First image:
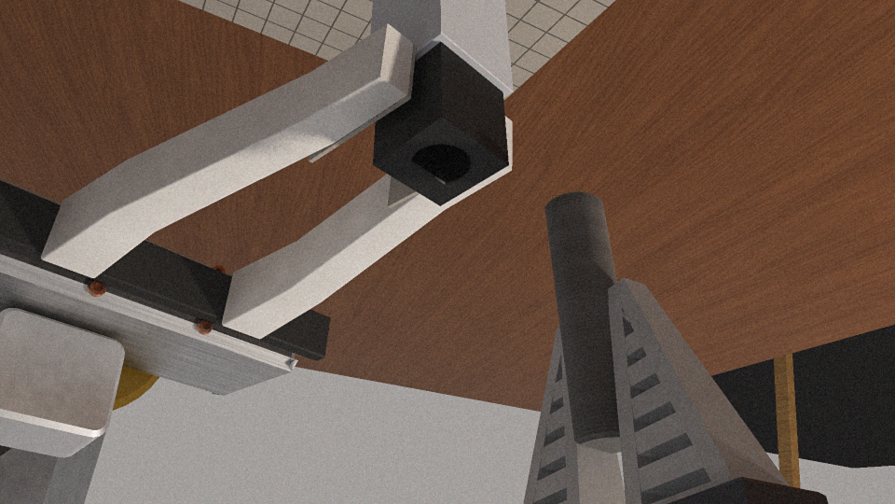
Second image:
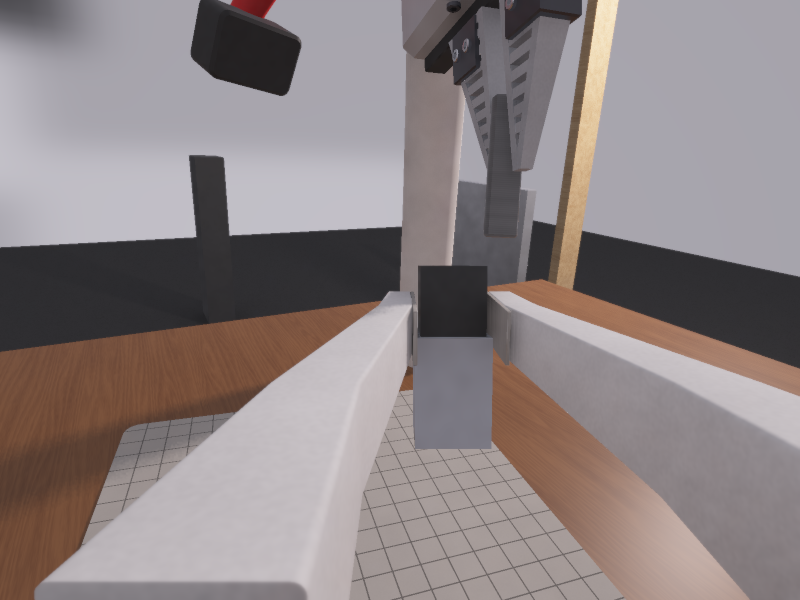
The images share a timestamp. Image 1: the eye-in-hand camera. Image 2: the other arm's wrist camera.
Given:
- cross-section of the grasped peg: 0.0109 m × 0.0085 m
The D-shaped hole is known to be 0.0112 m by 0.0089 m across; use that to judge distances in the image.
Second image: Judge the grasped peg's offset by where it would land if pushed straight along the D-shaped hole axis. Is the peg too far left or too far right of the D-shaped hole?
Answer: right
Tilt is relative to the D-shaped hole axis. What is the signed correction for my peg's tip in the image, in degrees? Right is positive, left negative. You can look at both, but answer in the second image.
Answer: 3°
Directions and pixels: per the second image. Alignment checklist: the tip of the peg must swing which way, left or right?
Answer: right
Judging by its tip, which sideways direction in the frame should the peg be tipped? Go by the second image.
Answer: Right
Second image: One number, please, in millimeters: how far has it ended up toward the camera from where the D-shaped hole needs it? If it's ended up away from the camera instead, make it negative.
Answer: -19.0 mm
